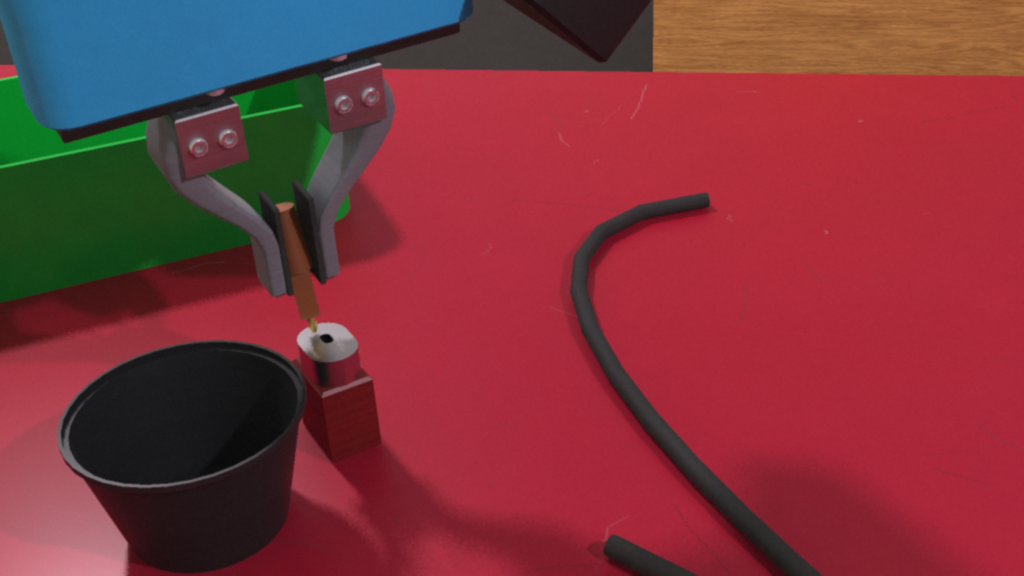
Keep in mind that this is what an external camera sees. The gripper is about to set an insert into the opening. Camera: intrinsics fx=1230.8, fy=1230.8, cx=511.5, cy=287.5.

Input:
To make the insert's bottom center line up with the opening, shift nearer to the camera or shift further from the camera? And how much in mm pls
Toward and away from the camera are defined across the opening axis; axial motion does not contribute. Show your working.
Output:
Bottom at (314, 330), opening at (326, 338)
Gap along the axis ≈ 1.6 mm
Pushed straight in, it lands at (315, 335)
Its miss has a component of 5.1 px further from the camera
Scale that way ≈ 1.75 px/mm
Offset = 5.1 / 1.75 = 2.9 mm
=> nearer, 2.9 mm
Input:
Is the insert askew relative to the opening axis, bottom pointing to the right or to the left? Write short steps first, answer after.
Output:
Bottom at (314, 330)
30 mm back along its center line: (290, 240)
If it were straight, that would be at (300, 244)
The difference has a component of 9.4 px to the left
At about 3.45 px/mm, that's 9.4 / 3.45 = 2.7 mm
Its back end leans asin(2.7 / 30) = 5° that way, so its bottom points to the right
=> right
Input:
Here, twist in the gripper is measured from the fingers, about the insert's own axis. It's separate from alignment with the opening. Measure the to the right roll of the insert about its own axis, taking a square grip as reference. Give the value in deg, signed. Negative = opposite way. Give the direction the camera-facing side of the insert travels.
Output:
-14
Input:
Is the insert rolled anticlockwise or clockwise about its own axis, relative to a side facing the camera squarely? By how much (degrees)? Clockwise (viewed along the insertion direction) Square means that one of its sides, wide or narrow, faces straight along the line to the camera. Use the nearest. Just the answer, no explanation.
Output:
anticlockwise, 1°
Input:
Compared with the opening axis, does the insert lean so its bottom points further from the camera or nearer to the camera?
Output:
nearer
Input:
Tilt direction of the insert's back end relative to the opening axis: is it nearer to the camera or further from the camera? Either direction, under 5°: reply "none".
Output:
further
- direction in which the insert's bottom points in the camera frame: [0.17, 0.90, 0.40]
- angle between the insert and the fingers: 15°
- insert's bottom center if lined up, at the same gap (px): (325, 334)
